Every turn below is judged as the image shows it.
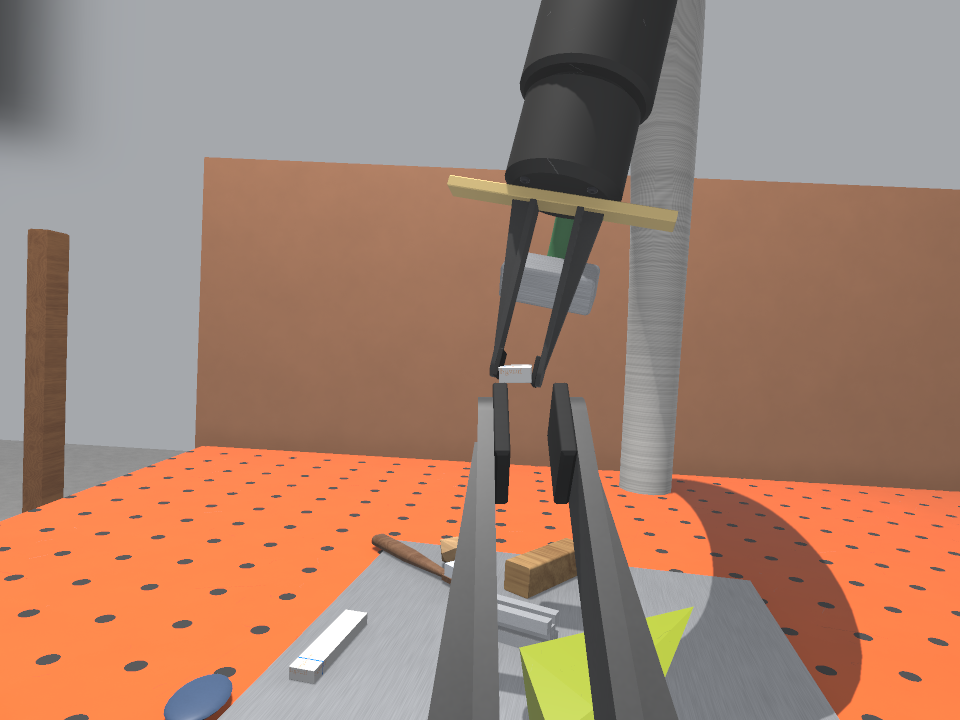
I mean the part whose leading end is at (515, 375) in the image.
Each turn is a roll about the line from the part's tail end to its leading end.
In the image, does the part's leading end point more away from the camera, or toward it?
toward
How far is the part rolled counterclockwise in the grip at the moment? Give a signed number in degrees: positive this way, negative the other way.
+13
